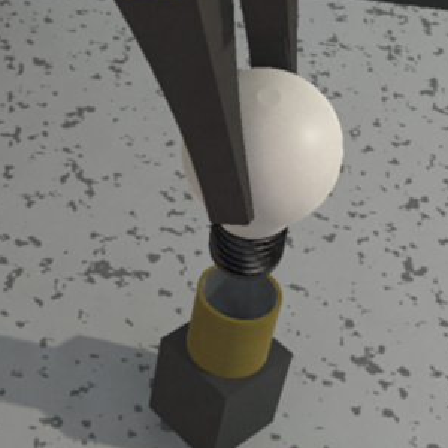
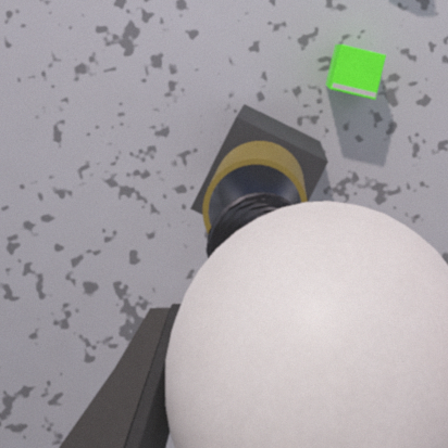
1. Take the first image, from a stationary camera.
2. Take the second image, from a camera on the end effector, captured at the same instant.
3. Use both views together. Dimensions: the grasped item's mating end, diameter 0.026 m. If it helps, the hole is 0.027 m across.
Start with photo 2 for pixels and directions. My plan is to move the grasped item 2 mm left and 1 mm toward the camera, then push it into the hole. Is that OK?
No. Tilt the grasped item's rear end 13.3° left, pivoting on its leading end. Then make that move, and push it straight in.
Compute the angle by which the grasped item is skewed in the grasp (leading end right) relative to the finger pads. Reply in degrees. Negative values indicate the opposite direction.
-17.3
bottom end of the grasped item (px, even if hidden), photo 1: (245, 249)
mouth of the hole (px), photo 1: (239, 291)
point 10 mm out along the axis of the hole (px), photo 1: (244, 271)
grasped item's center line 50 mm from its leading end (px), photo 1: (259, 160)
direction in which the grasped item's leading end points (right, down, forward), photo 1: [0.02, 0.58, 0.82]
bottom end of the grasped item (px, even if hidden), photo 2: (257, 240)
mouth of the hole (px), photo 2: (255, 210)
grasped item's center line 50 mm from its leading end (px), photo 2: (315, 342)
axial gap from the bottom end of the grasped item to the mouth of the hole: 22 mm
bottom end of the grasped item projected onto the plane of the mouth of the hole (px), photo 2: (260, 214)
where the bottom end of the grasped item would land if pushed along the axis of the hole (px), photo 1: (235, 293)
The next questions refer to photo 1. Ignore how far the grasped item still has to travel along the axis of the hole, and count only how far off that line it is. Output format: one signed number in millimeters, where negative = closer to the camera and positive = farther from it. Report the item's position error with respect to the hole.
-1
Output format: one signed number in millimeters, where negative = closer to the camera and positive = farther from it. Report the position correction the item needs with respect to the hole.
1
